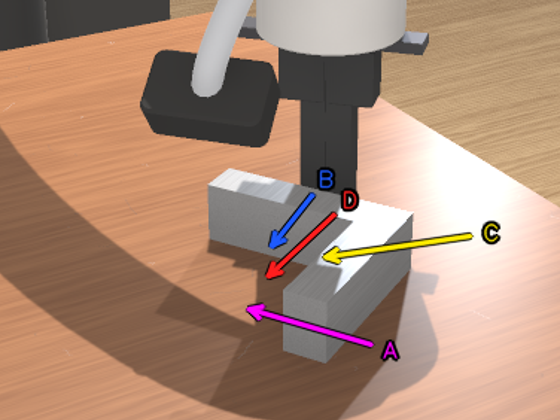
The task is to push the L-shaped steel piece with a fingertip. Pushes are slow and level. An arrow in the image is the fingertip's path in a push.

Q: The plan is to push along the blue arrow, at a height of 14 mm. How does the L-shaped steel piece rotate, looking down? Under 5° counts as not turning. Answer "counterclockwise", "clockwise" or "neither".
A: counterclockwise

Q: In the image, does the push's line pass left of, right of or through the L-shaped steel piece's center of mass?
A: Left of it

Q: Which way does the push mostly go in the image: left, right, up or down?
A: down

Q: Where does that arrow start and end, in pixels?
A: From (312, 195) to (272, 245)
